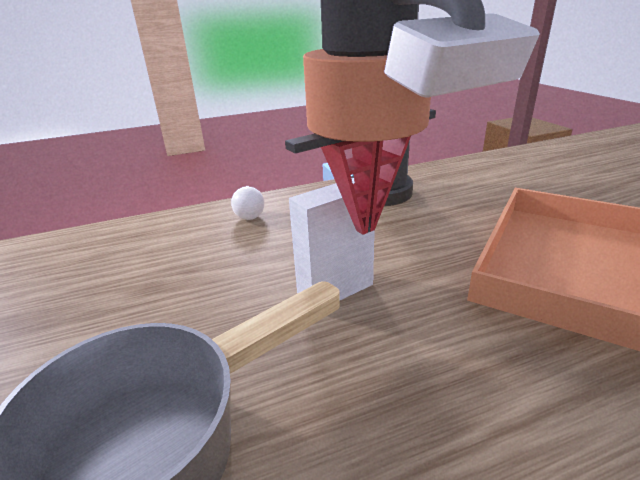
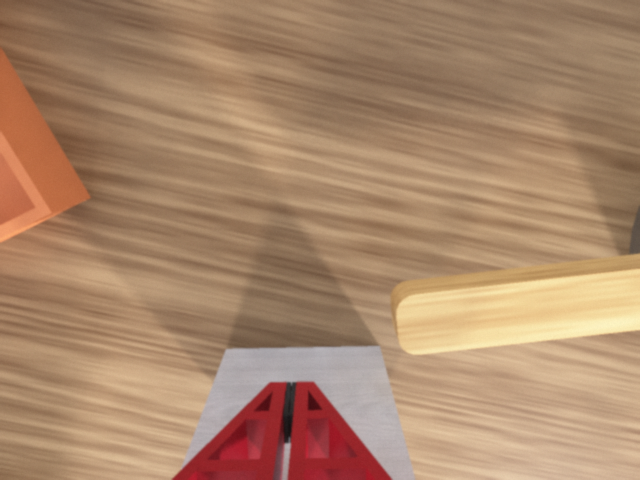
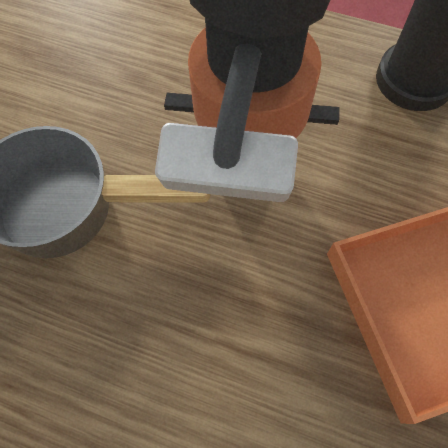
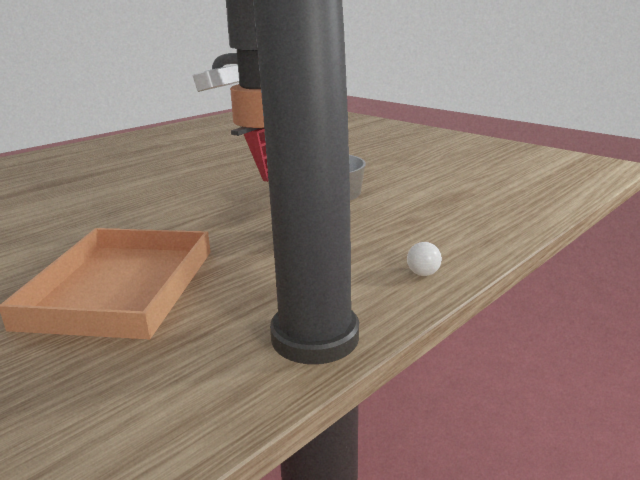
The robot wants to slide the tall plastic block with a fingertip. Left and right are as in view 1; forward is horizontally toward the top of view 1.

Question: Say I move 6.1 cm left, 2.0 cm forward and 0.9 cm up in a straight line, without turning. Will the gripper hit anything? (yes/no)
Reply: yes
